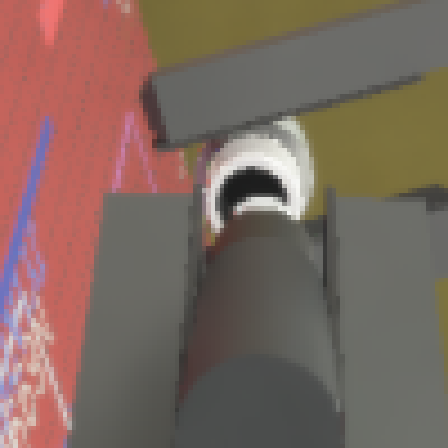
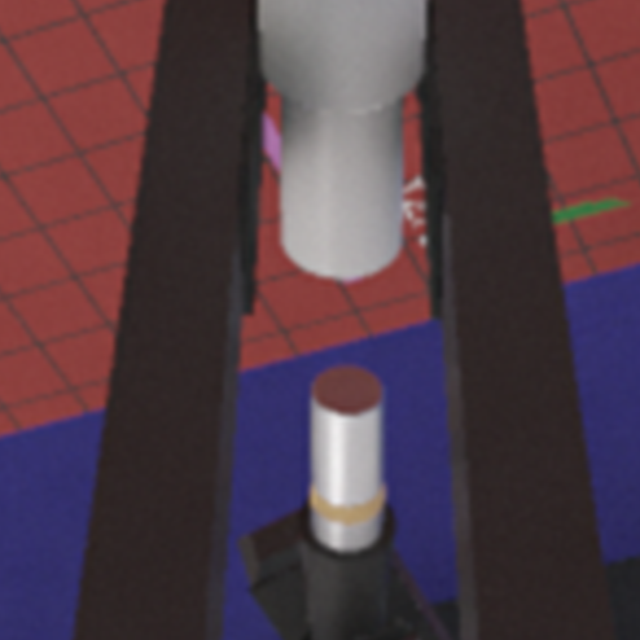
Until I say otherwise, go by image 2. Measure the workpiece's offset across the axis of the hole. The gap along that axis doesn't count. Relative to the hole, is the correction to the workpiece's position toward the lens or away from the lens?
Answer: Away from the lens
